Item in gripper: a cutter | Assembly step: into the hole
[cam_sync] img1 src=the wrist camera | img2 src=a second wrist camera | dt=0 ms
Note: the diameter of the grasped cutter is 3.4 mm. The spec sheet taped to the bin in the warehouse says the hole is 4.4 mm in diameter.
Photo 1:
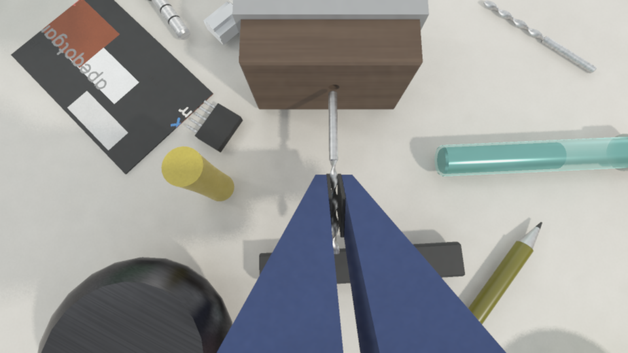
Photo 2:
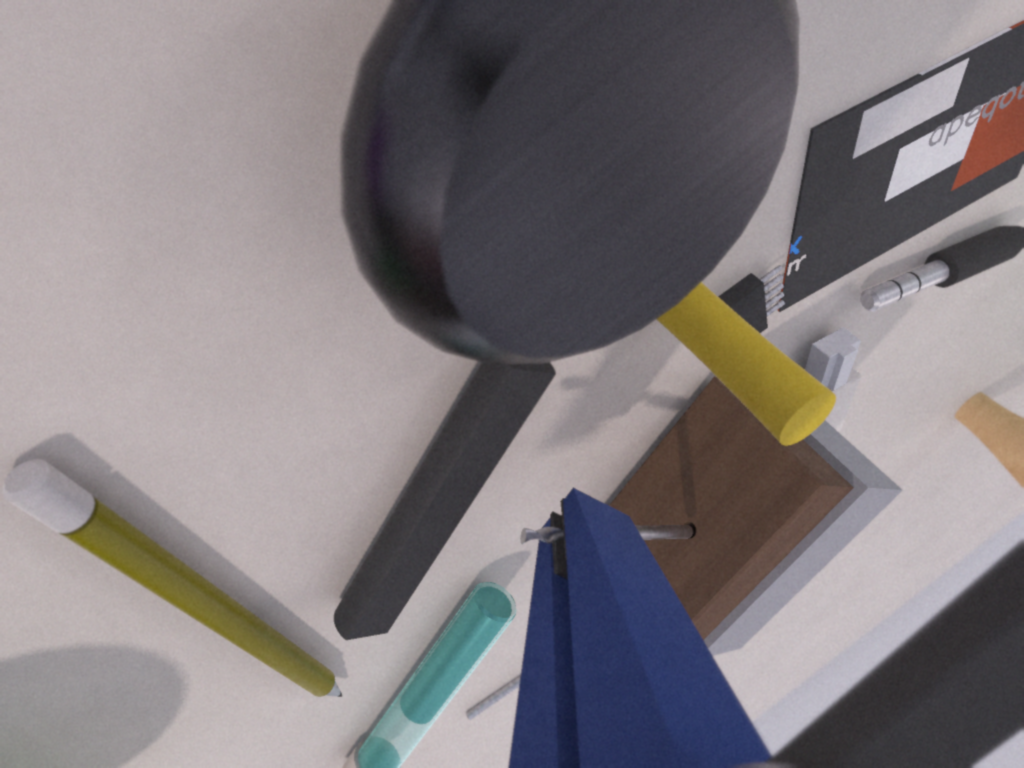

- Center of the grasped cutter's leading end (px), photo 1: (332, 92)
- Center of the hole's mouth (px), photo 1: (334, 87)
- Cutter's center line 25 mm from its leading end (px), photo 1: (333, 154)
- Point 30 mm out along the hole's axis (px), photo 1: (335, 161)
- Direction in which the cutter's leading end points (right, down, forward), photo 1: [0.00, -0.98, 0.19]
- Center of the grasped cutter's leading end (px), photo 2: (687, 531)
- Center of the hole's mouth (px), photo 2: (689, 530)
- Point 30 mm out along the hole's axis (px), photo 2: (620, 531)
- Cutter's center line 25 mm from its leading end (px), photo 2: (630, 533)
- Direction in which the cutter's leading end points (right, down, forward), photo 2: [0.70, 0.12, 0.70]
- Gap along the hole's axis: 3 mm
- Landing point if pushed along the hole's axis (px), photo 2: (692, 531)
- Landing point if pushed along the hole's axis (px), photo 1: (332, 86)

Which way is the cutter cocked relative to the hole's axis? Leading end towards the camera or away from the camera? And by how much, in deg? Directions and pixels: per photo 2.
0.0°

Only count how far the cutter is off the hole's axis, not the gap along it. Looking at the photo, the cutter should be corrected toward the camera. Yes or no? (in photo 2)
No

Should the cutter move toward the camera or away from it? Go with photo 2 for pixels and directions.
away
